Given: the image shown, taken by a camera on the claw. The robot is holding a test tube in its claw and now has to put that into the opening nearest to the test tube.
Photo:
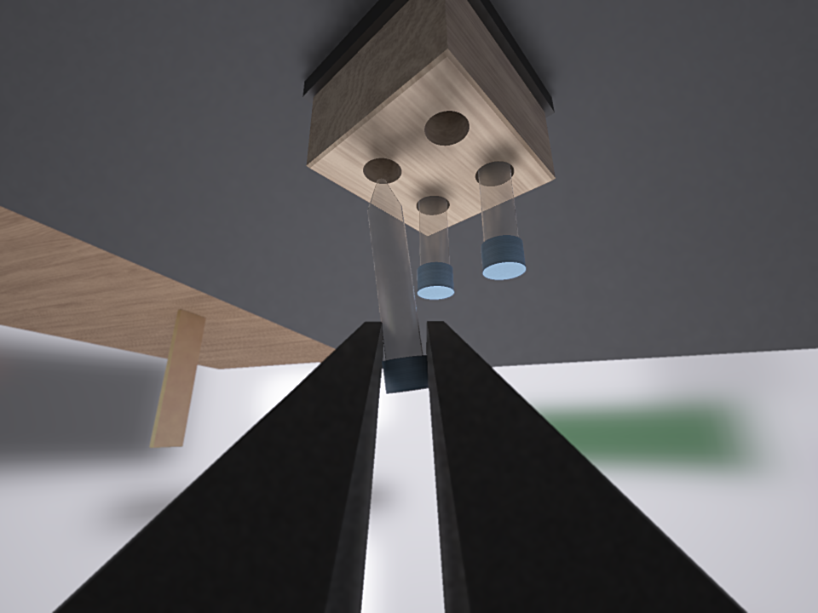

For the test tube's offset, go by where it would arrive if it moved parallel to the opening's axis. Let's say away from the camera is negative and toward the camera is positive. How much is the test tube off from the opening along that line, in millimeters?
+6.2 mm
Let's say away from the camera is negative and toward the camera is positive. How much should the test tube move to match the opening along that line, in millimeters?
-6.2 mm
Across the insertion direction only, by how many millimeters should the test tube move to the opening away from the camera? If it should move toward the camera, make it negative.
+6.2 mm
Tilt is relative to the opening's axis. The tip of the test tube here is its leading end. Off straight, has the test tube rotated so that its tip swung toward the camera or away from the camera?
Toward the camera
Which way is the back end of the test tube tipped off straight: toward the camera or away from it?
The back end is tipped away from the camera.
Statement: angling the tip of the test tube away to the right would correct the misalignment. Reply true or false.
true
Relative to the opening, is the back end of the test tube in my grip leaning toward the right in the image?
Yes
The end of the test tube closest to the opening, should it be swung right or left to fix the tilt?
It should be swung right.
